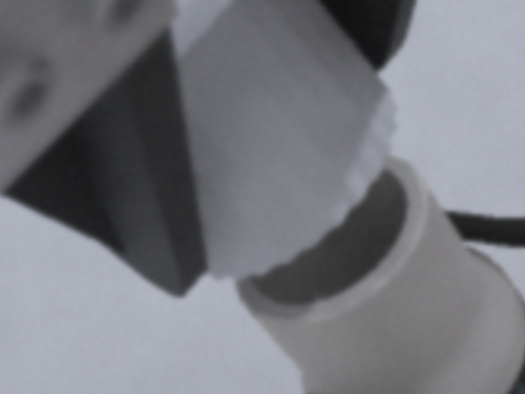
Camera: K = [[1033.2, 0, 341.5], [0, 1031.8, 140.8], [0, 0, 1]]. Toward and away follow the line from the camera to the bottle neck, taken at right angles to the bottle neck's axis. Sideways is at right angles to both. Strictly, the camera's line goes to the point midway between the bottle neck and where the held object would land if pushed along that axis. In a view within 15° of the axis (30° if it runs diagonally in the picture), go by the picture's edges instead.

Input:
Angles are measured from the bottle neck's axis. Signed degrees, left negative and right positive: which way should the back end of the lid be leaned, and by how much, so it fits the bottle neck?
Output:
+6°

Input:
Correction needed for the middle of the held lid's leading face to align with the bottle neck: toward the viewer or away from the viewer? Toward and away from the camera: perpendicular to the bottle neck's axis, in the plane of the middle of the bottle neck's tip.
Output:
toward

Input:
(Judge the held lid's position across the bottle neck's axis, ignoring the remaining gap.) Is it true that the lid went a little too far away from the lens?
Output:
Yes

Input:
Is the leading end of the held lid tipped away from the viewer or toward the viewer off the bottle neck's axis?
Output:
toward

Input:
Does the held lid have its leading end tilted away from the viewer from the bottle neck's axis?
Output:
no

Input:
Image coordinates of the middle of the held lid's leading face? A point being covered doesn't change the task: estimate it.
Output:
(286, 172)

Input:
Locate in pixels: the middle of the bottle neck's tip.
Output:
(326, 231)

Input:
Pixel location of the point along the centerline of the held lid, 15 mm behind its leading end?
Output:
(218, 99)

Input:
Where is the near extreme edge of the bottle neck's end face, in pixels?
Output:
(369, 288)

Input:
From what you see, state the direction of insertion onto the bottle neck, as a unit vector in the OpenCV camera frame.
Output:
[0.46, 0.68, 0.58]

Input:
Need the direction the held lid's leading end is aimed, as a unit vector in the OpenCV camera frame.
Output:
[0.56, 0.65, 0.51]

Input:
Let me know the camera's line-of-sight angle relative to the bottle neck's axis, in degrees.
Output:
51°

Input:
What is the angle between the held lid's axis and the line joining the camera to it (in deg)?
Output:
60°

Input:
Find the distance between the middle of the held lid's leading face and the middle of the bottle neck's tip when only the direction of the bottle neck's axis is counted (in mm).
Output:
8 mm

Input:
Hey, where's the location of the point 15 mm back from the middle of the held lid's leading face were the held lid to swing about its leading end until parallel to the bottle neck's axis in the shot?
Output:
(229, 96)

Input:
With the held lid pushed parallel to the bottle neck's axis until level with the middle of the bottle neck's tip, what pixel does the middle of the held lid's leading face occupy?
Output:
(315, 210)
